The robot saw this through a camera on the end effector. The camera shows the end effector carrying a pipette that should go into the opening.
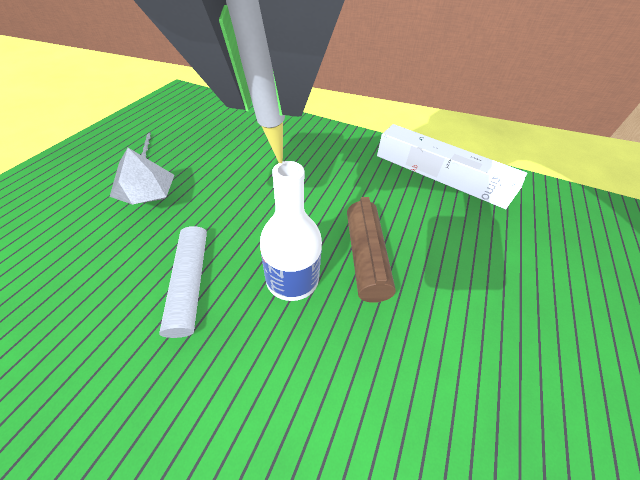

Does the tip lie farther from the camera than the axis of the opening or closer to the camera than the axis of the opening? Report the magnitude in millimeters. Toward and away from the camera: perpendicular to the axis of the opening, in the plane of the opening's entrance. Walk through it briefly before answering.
Tip at (280, 162), opening at (288, 169)
Gap along the axis ≈ 1.6 mm
Pushed straight in, it lands at (280, 165)
Its miss has a component of 4.2 px farther from the camera
Scale that way ≈ 1.73 px/mm
Offset = 4.2 / 1.73 = 2.4 mm
Answer: 2.4 mm farther
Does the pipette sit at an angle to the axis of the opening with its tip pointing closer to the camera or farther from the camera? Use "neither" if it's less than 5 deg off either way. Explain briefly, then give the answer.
If it were straight, the pipette would be seen about 54° from end-on
It's seen about 46° from end-on
Its top leans 54 - 46 = 8° closer to the camera, so its tip points farther from the camera
Answer: farther
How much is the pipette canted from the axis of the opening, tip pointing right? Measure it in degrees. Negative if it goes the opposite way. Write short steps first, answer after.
Tip at (280, 162)
30 mm back along its center line: (263, 82)
If it were straight, that would be at (275, 73)
The difference has a component of 12.3 px left
At about 3.66 px/mm, that's 12.3 / 3.66 = 3.4 mm
Its top leans asin(3.4 / 30) = 7° that way, so its tip points right
Answer: 7
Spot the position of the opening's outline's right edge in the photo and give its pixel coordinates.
(299, 169)
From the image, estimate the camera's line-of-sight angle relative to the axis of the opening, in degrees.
53
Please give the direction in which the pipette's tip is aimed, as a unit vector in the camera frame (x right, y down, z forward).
[0.06, 0.52, 0.85]
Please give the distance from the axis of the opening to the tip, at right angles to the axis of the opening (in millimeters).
3.5
